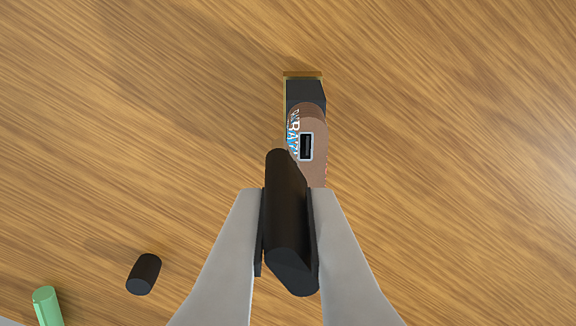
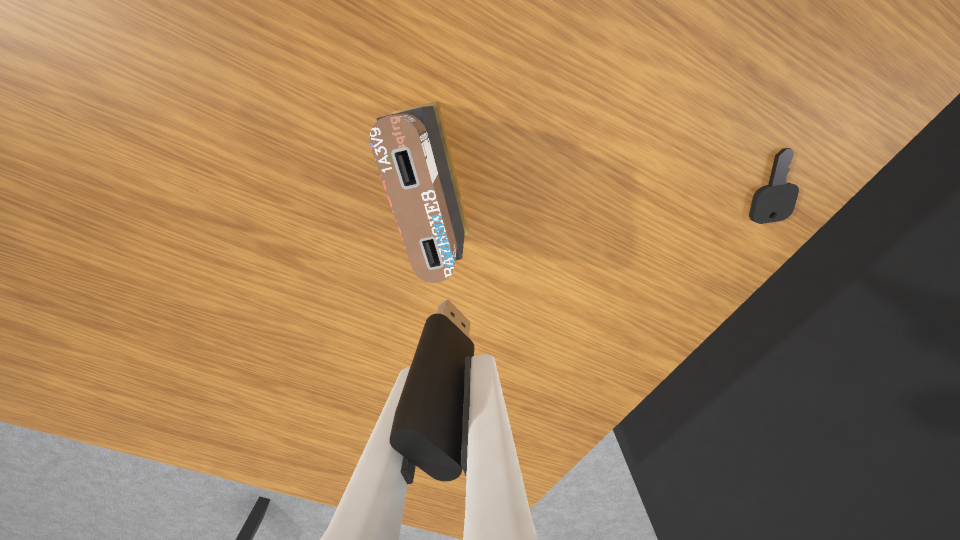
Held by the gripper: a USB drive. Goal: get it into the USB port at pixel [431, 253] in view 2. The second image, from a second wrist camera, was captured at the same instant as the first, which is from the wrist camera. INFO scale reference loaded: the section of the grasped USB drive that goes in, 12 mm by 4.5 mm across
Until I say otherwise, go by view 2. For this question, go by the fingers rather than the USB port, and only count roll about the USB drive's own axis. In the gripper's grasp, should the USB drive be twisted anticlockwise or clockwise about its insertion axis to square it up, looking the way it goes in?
Clockwise

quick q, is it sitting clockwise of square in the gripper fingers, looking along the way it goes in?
no

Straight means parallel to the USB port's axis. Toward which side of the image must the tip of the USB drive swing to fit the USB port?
Left

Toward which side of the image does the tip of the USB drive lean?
Right

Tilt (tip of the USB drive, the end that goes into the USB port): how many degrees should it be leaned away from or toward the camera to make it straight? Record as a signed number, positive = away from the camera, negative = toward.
-2°

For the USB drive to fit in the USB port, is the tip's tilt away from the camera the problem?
Yes

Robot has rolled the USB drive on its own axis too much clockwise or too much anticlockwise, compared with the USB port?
anticlockwise

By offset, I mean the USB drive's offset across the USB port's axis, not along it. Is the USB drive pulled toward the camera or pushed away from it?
pushed

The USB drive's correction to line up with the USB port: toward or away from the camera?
Toward

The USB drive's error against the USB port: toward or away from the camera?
Away

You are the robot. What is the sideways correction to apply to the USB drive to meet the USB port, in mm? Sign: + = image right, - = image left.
-12.9 mm

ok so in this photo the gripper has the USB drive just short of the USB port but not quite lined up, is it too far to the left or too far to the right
too far to the right
